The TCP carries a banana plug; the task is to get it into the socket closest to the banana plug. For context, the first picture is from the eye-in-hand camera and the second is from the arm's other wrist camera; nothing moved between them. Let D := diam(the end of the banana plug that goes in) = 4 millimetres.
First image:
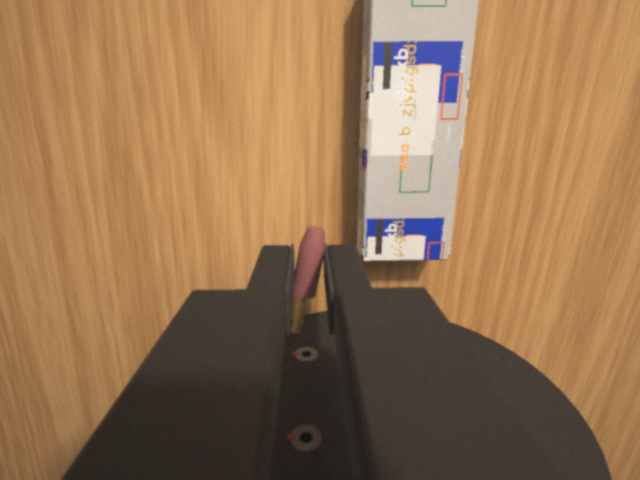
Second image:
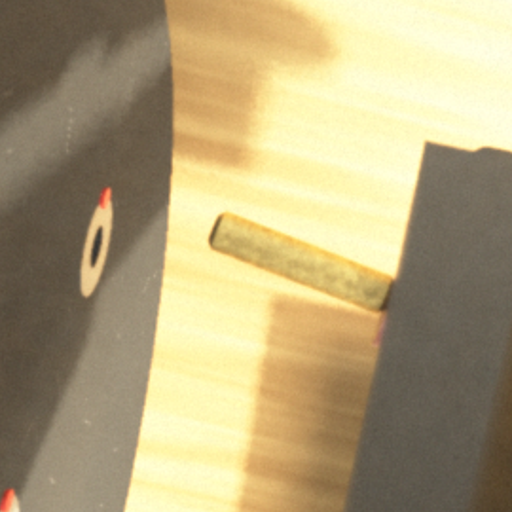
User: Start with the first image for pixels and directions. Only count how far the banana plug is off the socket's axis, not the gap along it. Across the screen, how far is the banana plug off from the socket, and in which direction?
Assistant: 4 mm to the left
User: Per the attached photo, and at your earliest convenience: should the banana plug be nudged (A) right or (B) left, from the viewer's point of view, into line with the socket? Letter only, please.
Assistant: A
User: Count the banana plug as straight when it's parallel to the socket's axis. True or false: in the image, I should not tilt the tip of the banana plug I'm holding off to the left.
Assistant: True
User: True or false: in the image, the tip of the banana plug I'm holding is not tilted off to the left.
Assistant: False
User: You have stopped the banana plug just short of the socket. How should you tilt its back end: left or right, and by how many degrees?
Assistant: Left, 11°
